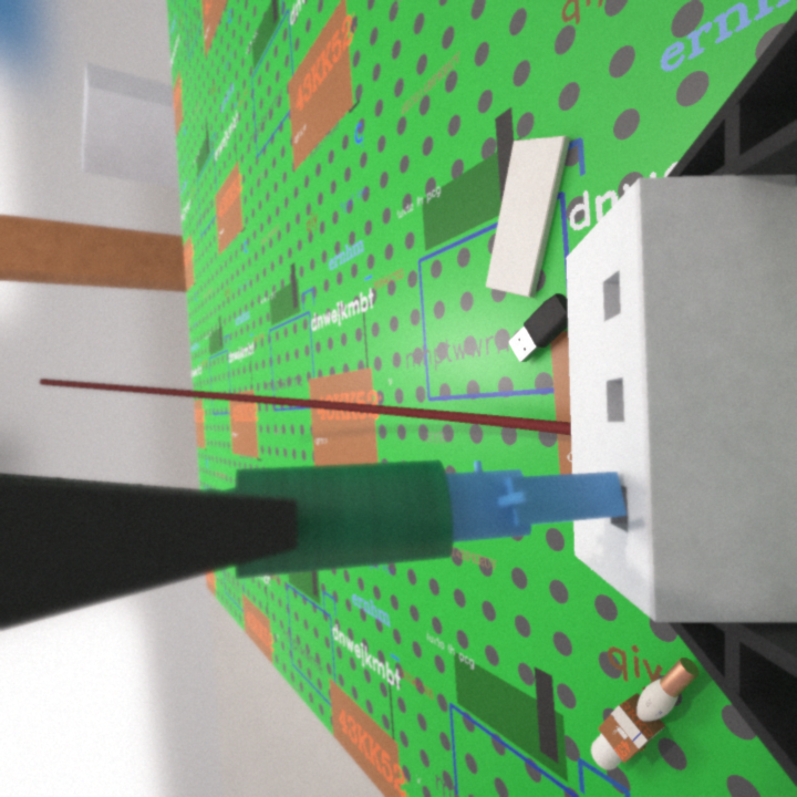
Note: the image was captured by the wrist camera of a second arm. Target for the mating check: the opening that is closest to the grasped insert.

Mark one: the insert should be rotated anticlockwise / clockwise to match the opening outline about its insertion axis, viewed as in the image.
clockwise
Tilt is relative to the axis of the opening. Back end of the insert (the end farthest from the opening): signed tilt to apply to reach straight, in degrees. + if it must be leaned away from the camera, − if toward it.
16°
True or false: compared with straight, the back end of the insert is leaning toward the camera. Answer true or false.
true
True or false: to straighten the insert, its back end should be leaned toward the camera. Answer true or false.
false
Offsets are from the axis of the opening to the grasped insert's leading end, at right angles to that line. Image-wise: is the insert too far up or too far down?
Too far up
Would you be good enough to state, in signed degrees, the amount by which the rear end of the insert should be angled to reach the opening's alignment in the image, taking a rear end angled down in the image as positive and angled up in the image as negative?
-3°
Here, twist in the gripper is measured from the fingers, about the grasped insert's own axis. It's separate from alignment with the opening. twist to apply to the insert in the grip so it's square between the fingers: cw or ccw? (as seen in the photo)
cw
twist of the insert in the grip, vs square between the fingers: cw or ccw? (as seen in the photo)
ccw
